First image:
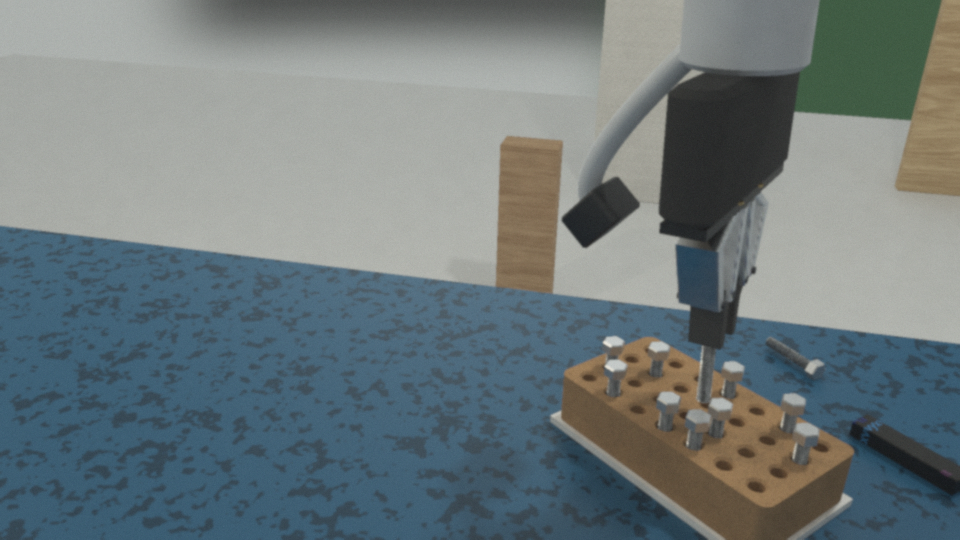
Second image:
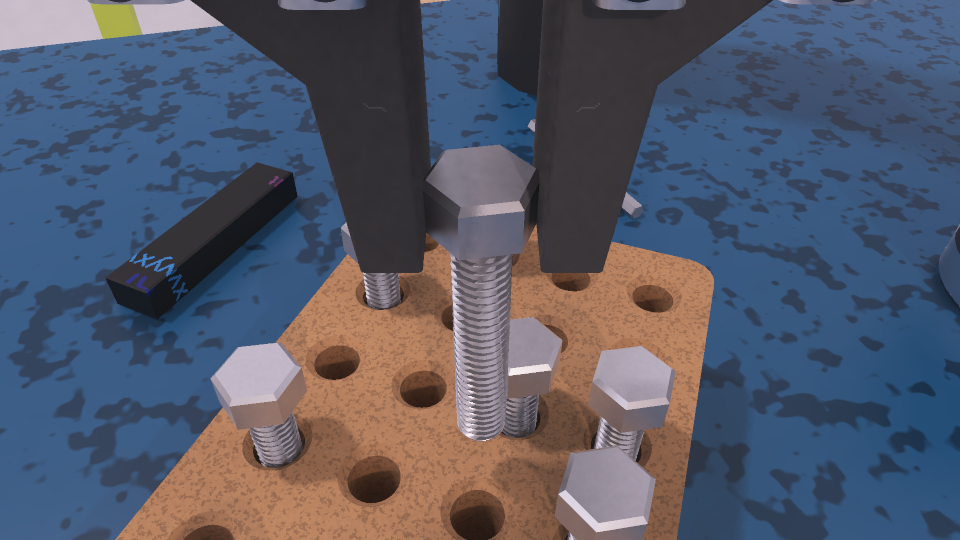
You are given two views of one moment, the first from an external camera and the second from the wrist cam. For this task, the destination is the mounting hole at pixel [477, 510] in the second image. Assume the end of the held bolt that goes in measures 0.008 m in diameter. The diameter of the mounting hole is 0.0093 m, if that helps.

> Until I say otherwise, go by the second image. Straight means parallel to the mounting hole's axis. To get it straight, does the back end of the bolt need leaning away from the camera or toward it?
Away from the camera
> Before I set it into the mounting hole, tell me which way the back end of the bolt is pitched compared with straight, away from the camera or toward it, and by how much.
Toward the camera by 3°
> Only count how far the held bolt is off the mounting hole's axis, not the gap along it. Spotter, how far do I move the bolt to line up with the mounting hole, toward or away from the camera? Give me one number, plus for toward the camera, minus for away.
+8 mm
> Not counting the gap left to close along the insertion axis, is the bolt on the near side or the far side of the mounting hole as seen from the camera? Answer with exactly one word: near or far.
far
